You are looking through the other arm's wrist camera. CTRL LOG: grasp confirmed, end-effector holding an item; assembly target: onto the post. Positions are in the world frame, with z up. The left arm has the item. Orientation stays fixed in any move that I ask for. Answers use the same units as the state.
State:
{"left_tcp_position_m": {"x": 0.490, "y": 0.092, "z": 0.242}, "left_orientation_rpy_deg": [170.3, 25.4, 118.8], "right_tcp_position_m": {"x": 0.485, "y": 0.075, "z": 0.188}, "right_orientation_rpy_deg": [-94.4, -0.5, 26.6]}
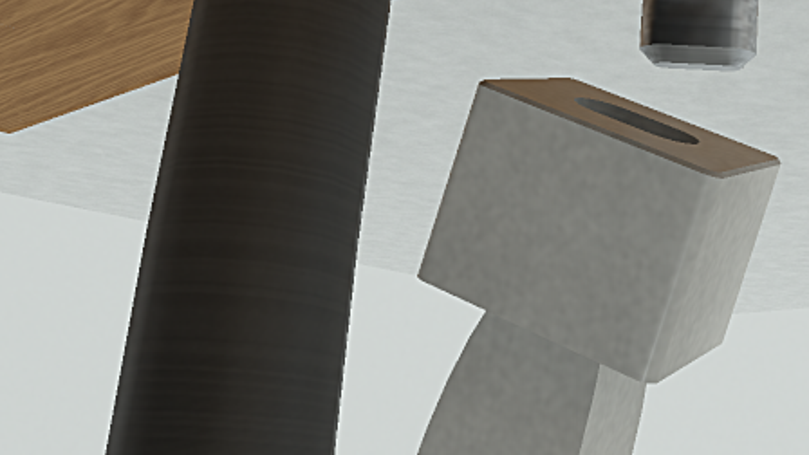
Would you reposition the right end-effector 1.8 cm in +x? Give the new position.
{"x": 0.503, "y": 0.075, "z": 0.188}
